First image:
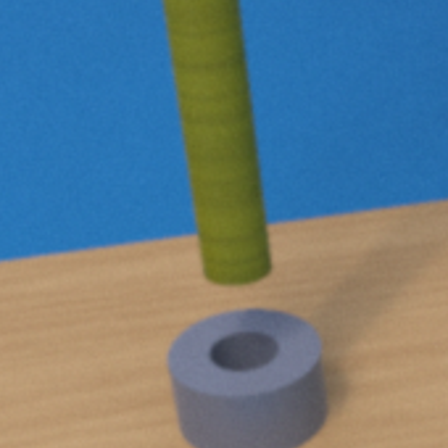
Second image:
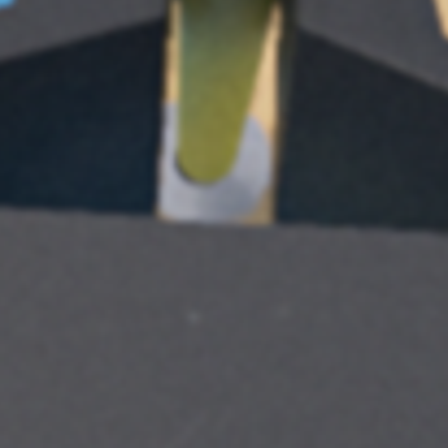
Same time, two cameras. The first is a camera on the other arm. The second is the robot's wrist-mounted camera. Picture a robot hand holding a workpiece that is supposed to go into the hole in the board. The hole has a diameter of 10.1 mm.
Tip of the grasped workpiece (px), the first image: [237, 269]
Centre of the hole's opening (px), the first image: [244, 351]
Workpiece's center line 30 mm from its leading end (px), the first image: [209, 61]
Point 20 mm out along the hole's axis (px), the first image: [227, 229]
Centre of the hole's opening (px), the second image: [203, 158]
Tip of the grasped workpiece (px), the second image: [207, 153]
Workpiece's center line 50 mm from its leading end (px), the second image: [214, 93]
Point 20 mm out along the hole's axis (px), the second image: [197, 134]
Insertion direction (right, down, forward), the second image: [-0.07, 0.15, 0.99]
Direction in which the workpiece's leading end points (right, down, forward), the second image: [-0.13, 0.11, 0.99]
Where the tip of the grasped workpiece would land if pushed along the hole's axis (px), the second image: [210, 167]
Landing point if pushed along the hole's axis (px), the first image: [248, 343]
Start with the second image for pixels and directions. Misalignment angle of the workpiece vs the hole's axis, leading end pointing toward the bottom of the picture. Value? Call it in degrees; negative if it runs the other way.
-2.2
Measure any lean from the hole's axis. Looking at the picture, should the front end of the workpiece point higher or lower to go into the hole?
lower
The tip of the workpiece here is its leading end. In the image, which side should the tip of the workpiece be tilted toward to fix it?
Right
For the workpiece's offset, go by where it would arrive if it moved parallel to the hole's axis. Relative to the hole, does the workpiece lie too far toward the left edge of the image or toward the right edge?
It lies too far toward the right edge.
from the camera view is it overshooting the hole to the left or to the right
to the right
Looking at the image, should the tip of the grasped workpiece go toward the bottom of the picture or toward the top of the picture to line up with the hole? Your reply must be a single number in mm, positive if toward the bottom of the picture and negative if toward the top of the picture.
-1.5
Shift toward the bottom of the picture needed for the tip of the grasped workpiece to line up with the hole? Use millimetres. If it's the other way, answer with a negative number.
-1.5
